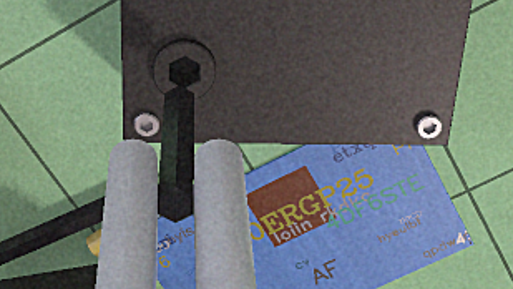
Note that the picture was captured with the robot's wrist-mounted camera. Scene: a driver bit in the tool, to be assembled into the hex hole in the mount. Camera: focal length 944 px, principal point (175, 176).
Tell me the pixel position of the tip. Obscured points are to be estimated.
(179, 99)
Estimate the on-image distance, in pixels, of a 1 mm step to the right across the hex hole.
4.5
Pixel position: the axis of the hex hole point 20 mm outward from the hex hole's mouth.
(185, 112)
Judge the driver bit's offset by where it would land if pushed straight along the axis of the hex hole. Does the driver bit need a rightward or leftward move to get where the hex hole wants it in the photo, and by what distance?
Rightward, 1.1 mm
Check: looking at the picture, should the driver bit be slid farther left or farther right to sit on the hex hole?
Farther right
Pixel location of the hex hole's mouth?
(184, 72)
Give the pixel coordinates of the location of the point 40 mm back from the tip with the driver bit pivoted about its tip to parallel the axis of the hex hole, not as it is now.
(180, 197)
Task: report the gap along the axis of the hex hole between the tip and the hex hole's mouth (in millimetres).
11.2 mm
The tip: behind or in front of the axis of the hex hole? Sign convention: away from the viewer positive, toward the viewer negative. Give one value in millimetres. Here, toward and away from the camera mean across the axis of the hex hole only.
1.3
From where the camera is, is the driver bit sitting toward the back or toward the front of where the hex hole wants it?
back
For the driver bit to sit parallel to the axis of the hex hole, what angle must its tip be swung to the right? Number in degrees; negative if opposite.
-1
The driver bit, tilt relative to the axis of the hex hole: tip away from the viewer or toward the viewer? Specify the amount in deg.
away, 1°
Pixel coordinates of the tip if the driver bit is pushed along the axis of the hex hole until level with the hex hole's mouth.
(179, 78)
